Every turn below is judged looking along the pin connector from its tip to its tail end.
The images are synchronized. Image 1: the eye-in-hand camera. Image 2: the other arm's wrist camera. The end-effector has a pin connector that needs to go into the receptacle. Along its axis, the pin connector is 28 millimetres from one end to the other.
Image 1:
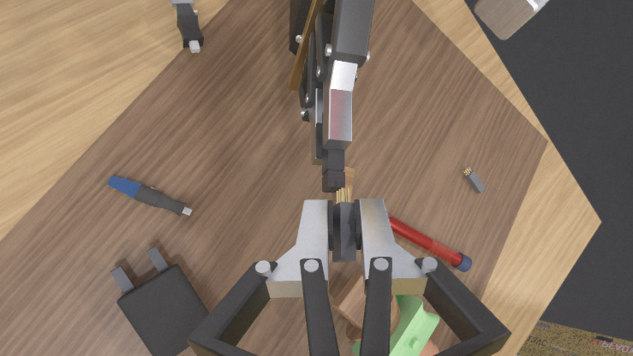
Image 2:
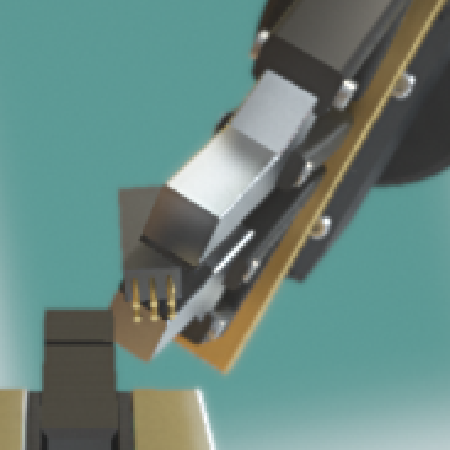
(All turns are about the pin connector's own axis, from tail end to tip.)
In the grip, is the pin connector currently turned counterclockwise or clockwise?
Counterclockwise
